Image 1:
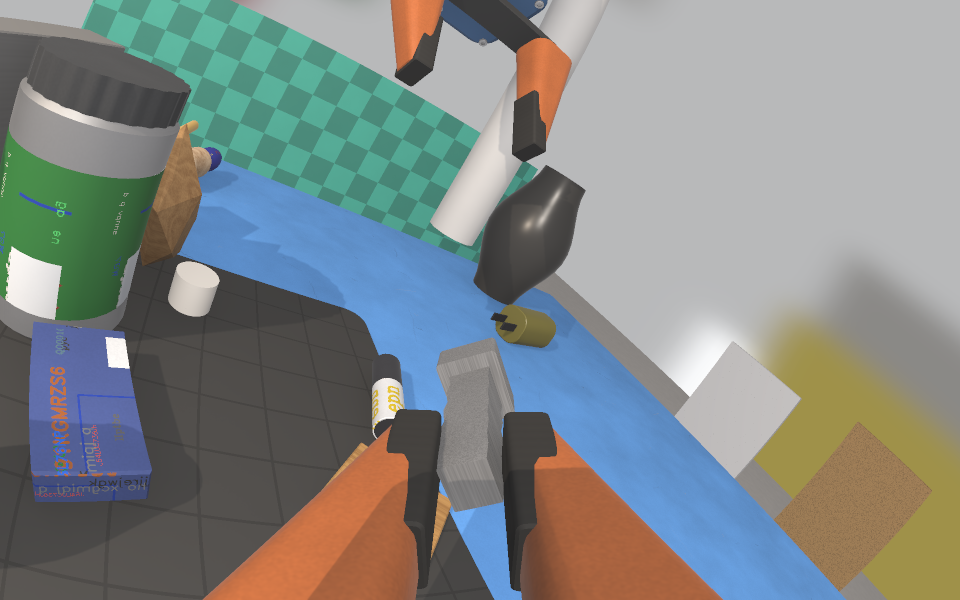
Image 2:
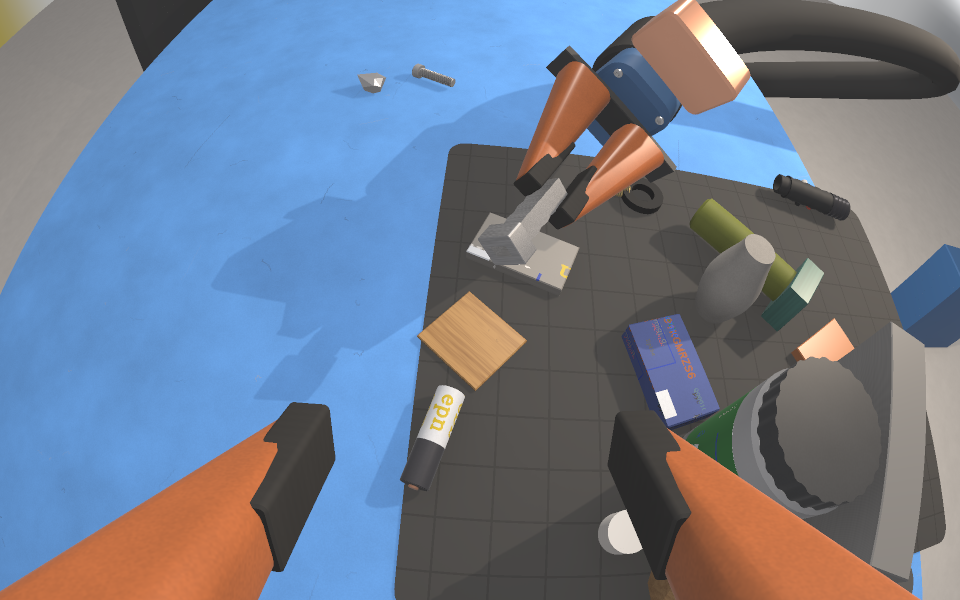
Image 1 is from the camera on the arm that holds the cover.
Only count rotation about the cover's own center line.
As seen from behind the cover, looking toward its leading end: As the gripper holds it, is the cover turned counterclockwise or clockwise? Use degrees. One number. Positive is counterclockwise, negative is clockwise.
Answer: 18.6
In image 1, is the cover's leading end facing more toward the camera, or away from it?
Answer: Away
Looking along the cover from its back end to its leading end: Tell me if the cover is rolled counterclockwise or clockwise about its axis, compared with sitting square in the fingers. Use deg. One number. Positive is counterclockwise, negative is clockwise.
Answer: 18.6
